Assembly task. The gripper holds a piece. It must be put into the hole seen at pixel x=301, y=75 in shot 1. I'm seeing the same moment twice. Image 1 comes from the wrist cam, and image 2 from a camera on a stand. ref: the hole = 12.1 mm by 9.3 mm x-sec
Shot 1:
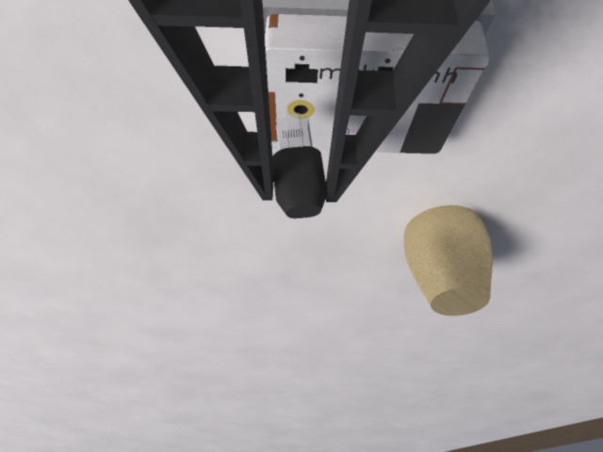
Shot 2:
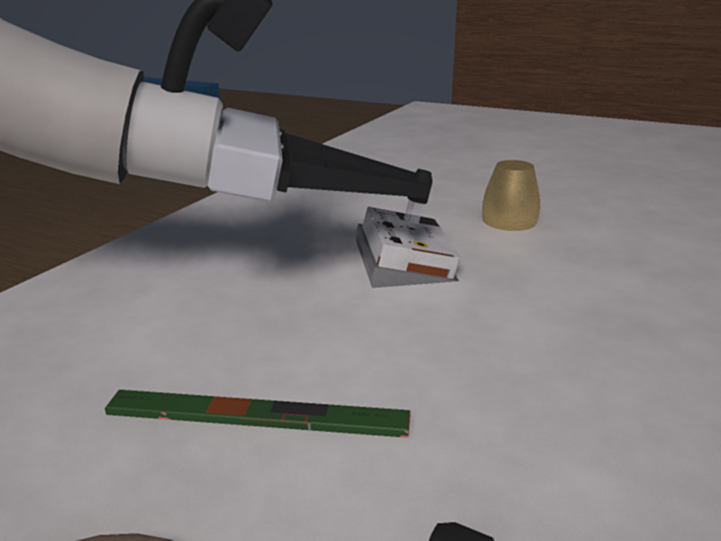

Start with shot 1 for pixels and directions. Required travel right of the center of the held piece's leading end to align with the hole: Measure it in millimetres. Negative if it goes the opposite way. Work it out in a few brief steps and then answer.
Tip at [292, 122], hole at [301, 75]
Gap along the axis ≈ 17.1 mm
Pushed straight in, it lands at [293, 87]
Its miss has a component of 7.6 px left
Scale that way ≈ 2.65 px/mm
Offset = 7.6 / 2.65 = 2.9 mm
=> 2.9

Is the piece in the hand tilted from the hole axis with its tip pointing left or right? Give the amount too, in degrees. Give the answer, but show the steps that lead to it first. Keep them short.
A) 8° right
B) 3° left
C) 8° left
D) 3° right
Tip at [292, 122]
30 mm back along its center line: [301, 193]
If it were straight, that would be at [289, 194]
The difference has a component of 12.3 px right
At about 2.96 px/mm, that's 12.3 / 2.96 = 4.2 mm
Its tail end leans asin(4.2 / 30) = 8° that way, so its tip points left
=> C

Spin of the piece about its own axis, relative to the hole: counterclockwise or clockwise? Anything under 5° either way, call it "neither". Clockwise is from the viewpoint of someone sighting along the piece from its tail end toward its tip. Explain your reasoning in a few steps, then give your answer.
Across its tip, its midline runs from [276, 124] to [307, 121]
Matched to the hole, that would run from [276, 124] to [307, 121]
So it's rolled about 0°
=> neither

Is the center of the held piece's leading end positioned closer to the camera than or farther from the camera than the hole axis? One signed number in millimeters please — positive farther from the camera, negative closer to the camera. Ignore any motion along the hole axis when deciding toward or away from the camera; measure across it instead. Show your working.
Shot 1: tip at [292, 122], hole at [301, 75]
Shot 2: tip at [411, 221], hole at [396, 240]
Let g be the gap along the axis, d the offset away from shot 1's camera, and s the offset to the right in shot 1
s ≈ -2.9 mm
In shot 1 it looks 16.5 mm out along the axis: 0.71 g + 0.7 d + 0.01 s = 16.5
In shot 2 it looks 6.7 mm across the axis (right is positive): 0.96 d - 0.28 s = 6.7
Solving: g = 17.2 mm, d = 6.1 mm
=> 6.1
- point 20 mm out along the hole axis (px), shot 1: [300, 118]
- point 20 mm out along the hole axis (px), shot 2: [404, 214]
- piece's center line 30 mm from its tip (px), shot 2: [422, 180]
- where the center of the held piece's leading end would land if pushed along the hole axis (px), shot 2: [405, 243]
